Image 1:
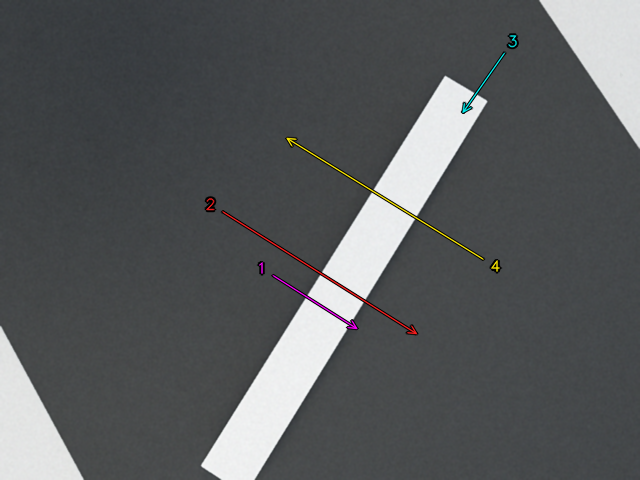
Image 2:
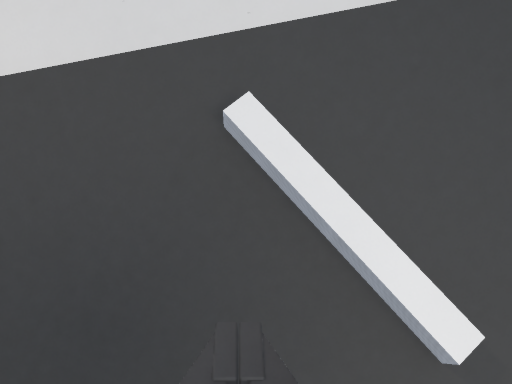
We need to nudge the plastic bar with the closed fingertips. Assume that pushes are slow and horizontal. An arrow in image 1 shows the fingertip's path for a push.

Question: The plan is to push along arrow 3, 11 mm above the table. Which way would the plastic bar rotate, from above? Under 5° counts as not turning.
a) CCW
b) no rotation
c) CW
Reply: b
